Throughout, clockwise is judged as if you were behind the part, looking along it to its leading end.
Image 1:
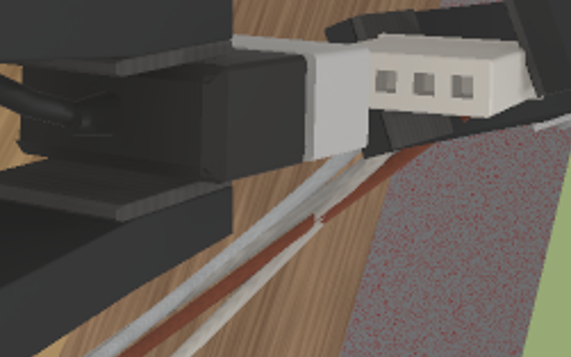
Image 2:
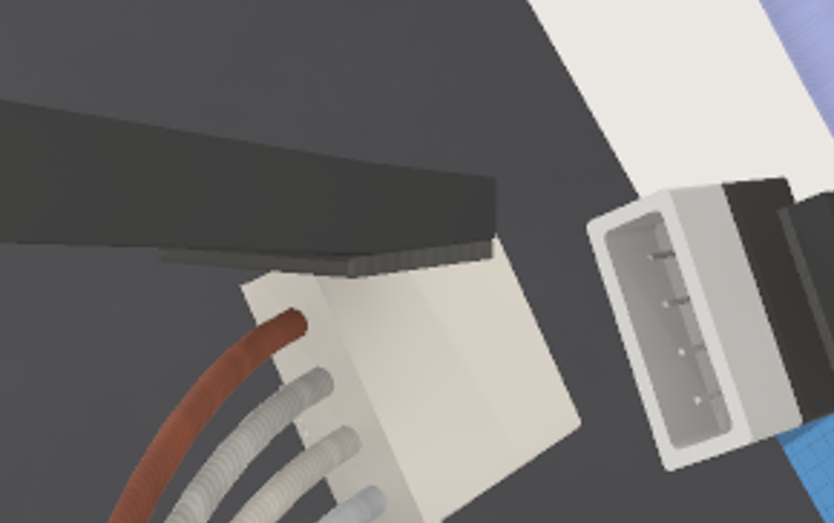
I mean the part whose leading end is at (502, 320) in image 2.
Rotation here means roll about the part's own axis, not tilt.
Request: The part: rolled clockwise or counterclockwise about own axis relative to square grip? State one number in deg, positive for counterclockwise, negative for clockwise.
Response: 23
